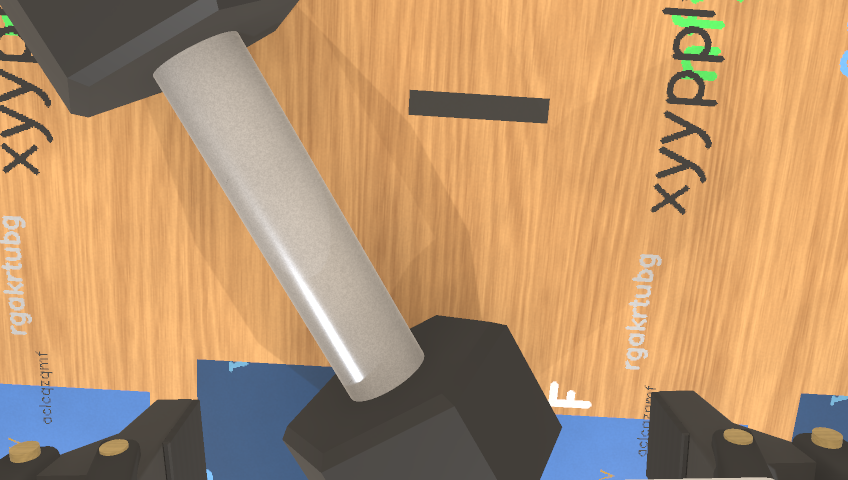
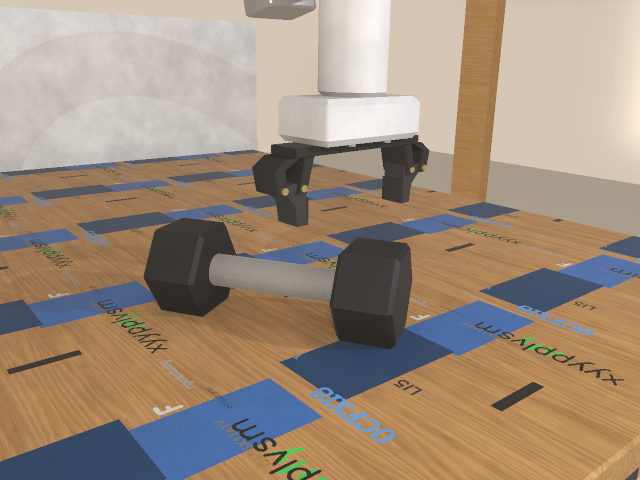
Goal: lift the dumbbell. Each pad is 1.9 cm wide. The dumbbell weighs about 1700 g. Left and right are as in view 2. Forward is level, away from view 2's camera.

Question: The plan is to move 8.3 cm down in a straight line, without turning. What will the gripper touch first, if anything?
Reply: The dumbbell
